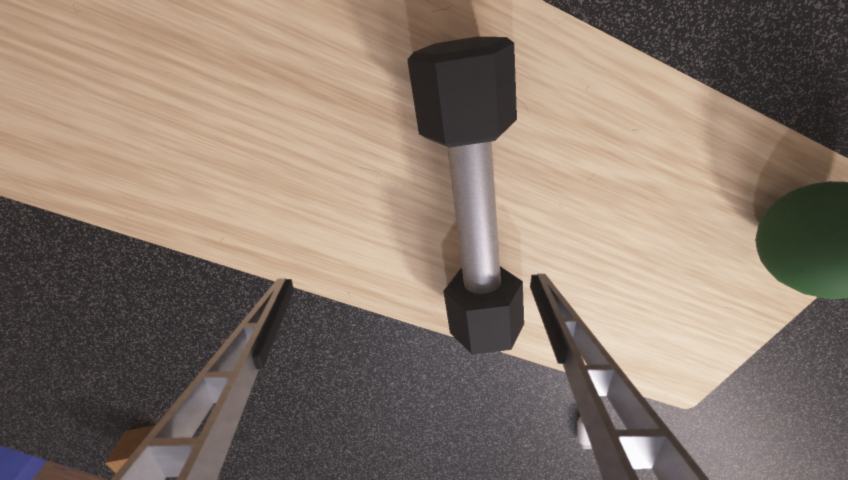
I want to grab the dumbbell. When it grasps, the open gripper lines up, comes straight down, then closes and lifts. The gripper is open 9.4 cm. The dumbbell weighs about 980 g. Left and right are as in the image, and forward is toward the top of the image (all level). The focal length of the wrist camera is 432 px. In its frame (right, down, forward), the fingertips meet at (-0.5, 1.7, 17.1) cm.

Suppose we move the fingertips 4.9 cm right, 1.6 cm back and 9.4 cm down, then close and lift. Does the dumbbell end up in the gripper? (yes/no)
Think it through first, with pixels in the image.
Open fingertips: (418, 211) and (574, 208)
Their height above the table: 1.7 cm
Way in: clear.
The fingers overlap it by 1.8 cm from their tips.
Width at the pads: 2.4 cm
Once gripped, the pads press on it about 5° from head-on.
Weight: about 980 g
Center of mass: (475, 214), 0.0 cm horizontally from the middle of where it's gripped
The pads can hold that.
Answer: yes
